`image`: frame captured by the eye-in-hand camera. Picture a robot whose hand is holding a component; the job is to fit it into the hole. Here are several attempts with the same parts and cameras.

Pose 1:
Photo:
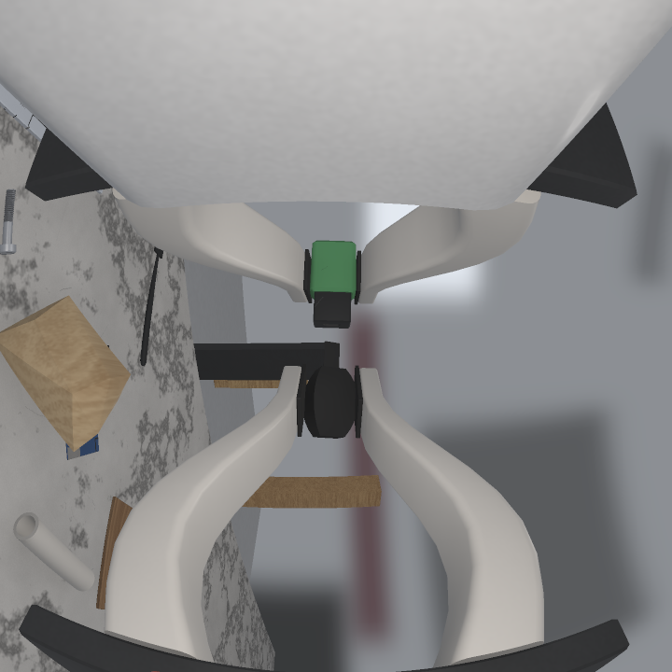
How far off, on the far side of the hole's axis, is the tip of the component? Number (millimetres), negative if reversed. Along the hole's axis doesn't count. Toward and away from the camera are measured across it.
0.0
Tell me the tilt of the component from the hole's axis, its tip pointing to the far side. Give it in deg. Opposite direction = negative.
8
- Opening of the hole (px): (331, 325)

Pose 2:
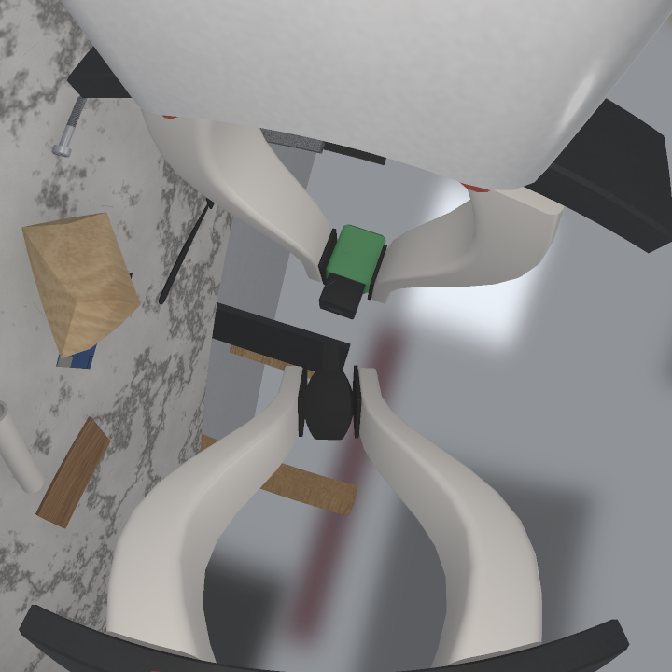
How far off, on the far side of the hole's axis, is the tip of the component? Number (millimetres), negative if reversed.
2.8
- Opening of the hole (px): (336, 310)
